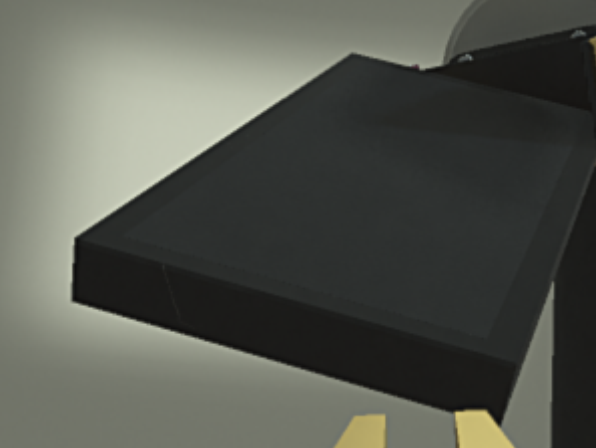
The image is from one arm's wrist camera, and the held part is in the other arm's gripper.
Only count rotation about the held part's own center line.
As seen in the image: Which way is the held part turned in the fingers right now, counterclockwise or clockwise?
clockwise
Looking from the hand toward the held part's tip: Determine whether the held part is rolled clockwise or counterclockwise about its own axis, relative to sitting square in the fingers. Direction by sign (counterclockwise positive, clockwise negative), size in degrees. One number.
25
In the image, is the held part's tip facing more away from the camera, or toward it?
toward
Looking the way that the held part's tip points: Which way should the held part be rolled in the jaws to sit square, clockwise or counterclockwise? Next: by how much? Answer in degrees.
25° clockwise
